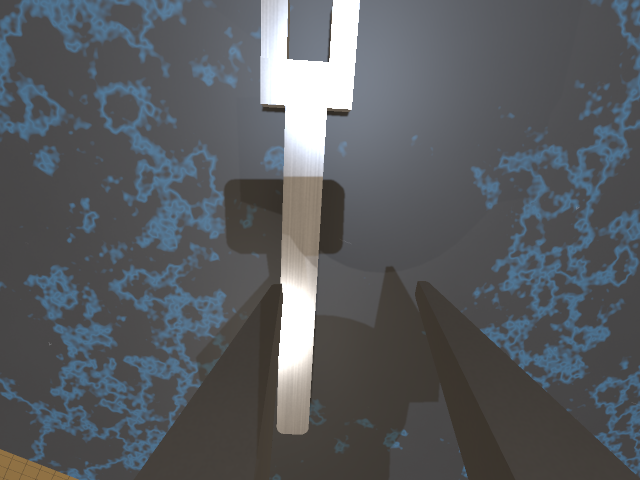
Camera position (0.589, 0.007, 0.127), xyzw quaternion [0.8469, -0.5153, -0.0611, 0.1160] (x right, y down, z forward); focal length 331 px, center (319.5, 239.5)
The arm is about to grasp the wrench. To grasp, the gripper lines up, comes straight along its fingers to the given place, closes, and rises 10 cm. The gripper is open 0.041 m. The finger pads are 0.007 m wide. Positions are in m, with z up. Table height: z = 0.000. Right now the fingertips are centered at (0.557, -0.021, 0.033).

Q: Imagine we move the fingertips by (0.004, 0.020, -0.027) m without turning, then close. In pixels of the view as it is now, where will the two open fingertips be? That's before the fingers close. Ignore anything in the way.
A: (245, 230) and (355, 228)

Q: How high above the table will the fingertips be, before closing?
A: 0.006 m

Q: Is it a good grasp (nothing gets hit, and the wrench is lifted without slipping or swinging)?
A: Yes.

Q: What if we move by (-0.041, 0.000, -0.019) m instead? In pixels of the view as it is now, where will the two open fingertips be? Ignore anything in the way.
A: (241, 357) and (347, 354)

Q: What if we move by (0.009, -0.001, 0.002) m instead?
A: (296, 269) and (436, 267)

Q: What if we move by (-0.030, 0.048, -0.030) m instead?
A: (145, 270) and (249, 268)
